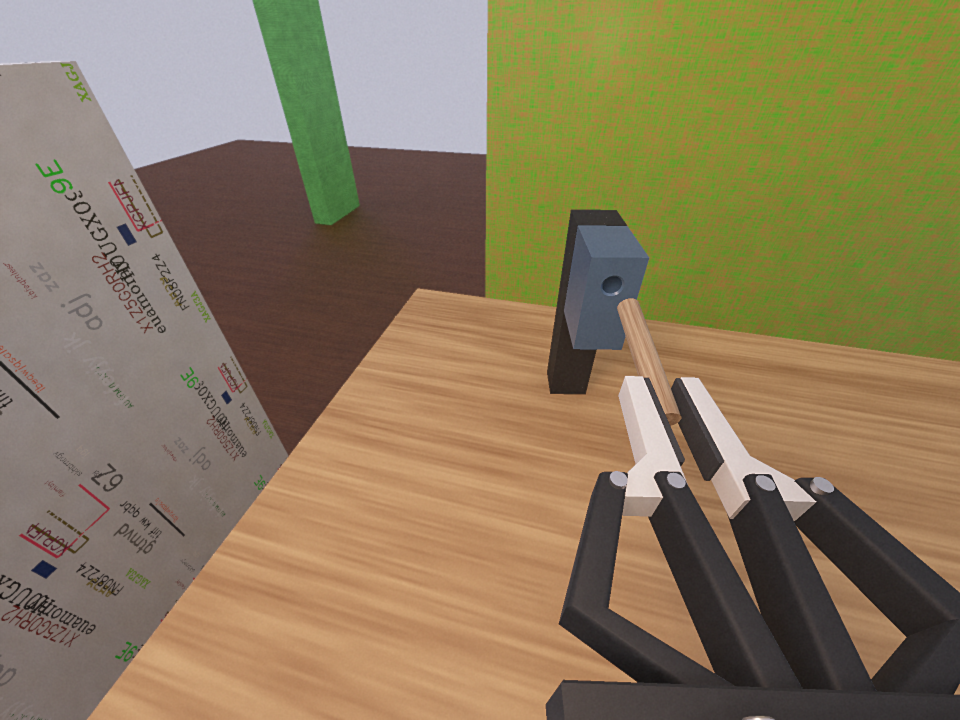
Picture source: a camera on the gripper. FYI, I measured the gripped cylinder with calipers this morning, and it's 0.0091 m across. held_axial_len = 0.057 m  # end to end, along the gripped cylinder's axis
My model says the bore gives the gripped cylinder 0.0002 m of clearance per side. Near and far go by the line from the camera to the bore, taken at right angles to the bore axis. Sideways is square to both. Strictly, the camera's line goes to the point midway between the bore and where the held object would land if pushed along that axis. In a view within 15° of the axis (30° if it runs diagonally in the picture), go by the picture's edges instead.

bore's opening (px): [612, 286]
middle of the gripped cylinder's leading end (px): [628, 306]
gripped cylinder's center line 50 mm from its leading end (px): [661, 402]
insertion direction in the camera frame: [0.03, -0.65, 0.76]
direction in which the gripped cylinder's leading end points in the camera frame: [0.01, -0.77, 0.64]
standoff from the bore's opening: 24.5 mm
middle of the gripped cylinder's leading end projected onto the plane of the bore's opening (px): [614, 279]
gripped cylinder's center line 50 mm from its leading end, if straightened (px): [667, 386]
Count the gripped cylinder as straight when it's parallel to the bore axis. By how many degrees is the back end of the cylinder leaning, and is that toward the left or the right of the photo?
4.7°, toward the left.
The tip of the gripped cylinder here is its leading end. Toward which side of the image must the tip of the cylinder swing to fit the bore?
Left
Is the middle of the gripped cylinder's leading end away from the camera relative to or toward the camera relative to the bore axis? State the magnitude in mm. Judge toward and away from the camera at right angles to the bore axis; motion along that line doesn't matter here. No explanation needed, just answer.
toward, 3.1 mm
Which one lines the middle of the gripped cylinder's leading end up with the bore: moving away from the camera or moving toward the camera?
away
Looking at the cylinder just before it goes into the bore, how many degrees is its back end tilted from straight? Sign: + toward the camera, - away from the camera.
-9.1°
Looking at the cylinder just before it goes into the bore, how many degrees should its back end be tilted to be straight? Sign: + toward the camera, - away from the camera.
+9.1°
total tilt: 10.2 deg
